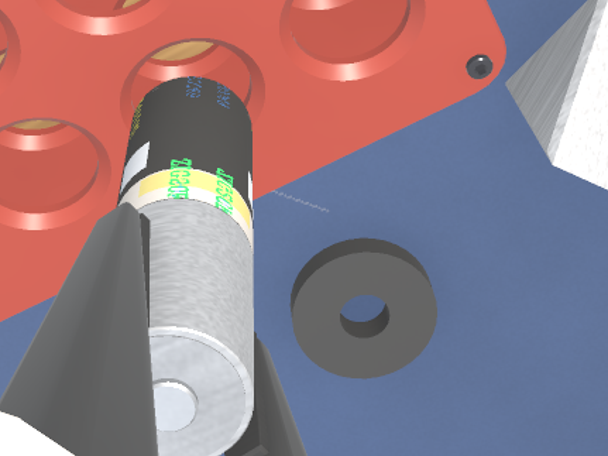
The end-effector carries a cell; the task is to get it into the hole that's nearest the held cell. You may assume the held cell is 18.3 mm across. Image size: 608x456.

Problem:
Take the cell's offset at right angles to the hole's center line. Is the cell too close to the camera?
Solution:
Yes.

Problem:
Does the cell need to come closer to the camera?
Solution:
No.

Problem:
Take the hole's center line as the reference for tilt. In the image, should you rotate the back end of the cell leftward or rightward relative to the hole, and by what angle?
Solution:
Rightward, 7°

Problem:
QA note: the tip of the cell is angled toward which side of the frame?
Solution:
Right

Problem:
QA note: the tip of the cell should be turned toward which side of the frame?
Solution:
Left

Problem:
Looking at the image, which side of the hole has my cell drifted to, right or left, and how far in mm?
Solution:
Left, 1.2 mm

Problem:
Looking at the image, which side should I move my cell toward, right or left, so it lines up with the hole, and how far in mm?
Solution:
Right, 1.2 mm

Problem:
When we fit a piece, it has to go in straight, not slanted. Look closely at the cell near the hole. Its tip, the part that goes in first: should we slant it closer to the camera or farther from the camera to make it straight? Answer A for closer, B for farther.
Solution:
A

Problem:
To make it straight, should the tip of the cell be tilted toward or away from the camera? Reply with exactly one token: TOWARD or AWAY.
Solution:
TOWARD

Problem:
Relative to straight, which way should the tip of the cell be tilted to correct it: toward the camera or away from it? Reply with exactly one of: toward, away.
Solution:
toward
